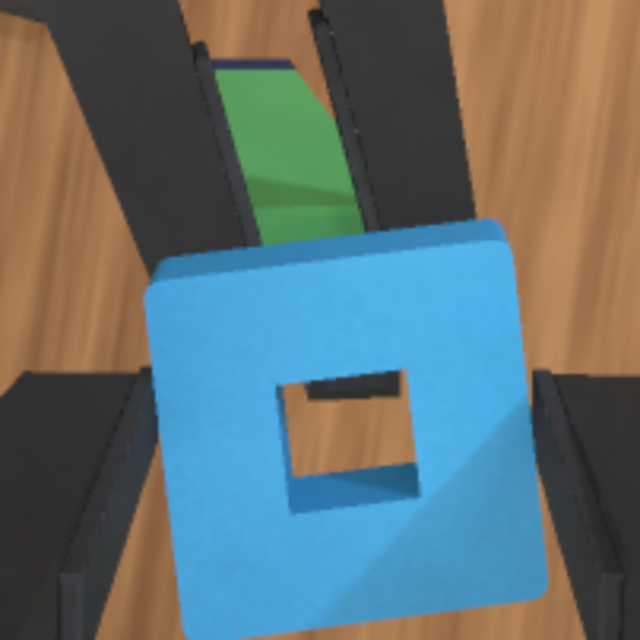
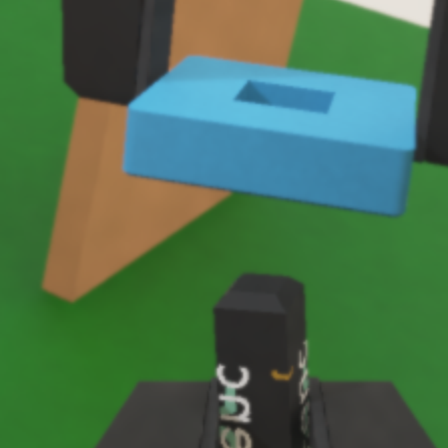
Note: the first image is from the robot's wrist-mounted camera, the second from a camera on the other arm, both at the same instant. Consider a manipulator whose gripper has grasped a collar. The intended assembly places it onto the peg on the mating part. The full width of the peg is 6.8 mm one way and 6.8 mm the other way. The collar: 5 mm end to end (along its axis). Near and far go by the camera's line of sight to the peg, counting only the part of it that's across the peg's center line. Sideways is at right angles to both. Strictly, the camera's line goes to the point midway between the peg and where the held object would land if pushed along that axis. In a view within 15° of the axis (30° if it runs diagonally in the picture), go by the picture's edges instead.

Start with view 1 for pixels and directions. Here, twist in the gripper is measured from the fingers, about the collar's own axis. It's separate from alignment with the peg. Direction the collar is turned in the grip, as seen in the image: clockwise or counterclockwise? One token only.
counterclockwise
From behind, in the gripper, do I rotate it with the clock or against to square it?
with
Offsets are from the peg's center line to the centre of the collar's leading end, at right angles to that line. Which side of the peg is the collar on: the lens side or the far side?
the lens side
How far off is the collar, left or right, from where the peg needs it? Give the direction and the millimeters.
2.0 mm left
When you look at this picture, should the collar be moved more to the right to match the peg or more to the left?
right
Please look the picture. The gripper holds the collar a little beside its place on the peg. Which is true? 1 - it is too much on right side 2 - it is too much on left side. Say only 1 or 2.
2
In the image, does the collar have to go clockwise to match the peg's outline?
Yes.
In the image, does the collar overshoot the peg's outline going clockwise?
No.
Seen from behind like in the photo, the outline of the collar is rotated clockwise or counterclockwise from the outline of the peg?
counterclockwise
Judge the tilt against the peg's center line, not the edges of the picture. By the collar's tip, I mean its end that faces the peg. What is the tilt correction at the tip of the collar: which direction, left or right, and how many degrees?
Left, 8°
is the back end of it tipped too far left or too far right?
left
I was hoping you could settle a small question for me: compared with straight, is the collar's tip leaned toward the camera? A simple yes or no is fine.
No
